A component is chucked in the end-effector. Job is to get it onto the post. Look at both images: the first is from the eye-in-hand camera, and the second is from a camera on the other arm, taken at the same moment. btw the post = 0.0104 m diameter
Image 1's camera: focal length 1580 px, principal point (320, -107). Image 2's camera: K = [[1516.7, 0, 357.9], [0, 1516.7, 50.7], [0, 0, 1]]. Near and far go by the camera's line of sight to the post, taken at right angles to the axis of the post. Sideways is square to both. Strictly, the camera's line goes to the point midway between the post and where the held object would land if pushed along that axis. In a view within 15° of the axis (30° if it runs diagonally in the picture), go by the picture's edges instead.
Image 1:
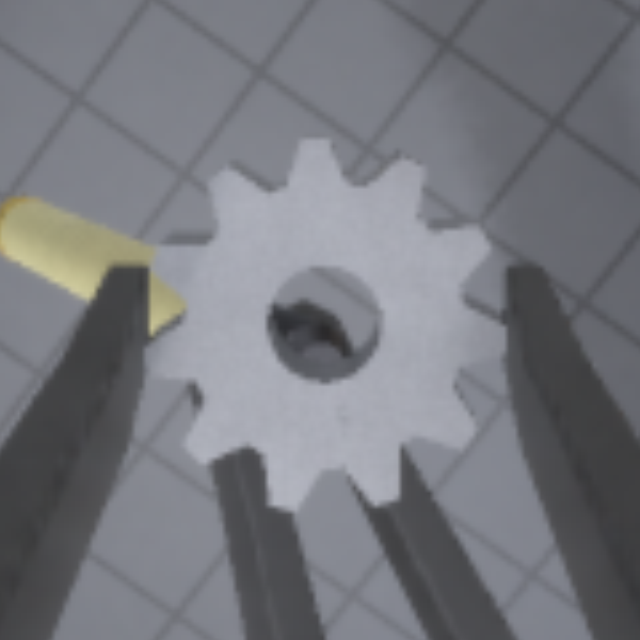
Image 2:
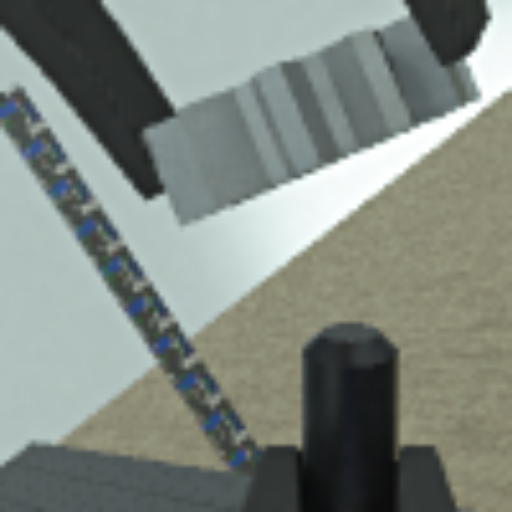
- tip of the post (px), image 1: (320, 370)
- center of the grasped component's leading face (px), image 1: (325, 306)
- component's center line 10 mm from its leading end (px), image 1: (324, 322)
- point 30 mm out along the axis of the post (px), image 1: (447, 432)
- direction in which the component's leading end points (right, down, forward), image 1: [0.01, 0.10, 0.99]
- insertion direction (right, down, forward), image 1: [-0.43, 0.07, 0.90]
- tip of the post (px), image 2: (349, 332)
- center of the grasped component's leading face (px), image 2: (332, 162)
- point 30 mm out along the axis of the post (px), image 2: (349, 52)
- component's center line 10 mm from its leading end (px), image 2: (297, 81)
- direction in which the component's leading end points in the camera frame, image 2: [0.39, 0.92, -0.08]
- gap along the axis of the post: 16 mm
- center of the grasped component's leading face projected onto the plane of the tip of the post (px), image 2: (332, 297)
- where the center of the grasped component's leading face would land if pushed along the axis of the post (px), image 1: (267, 283)
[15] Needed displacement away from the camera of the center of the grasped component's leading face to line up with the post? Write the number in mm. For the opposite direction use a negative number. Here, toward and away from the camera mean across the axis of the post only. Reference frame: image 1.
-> 11
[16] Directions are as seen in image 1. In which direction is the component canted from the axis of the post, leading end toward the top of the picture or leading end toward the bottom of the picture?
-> up
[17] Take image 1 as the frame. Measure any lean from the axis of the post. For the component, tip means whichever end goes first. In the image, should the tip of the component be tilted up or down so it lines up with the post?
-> down
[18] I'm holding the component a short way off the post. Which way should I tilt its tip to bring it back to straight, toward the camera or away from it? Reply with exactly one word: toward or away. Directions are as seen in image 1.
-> toward
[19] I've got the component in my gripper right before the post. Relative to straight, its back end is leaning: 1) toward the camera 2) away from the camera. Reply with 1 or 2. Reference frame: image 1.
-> 1
